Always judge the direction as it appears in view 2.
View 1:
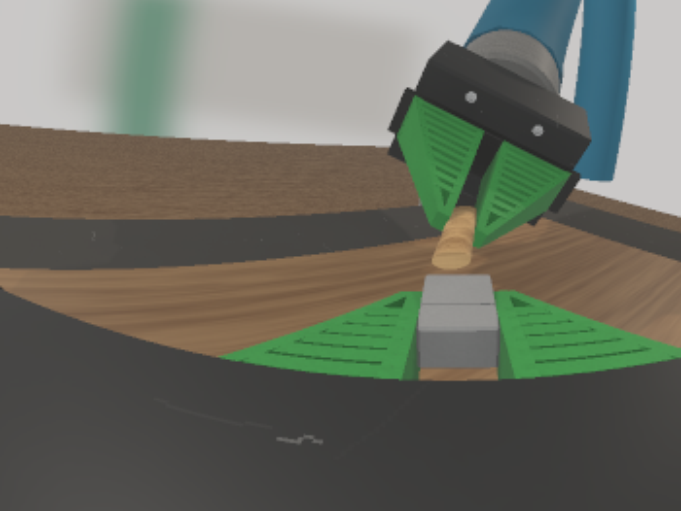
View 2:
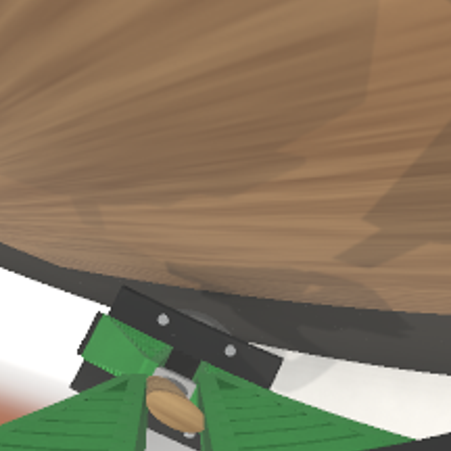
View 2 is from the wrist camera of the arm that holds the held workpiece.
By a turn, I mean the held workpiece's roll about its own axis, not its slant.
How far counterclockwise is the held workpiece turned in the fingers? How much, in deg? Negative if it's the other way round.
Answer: -32
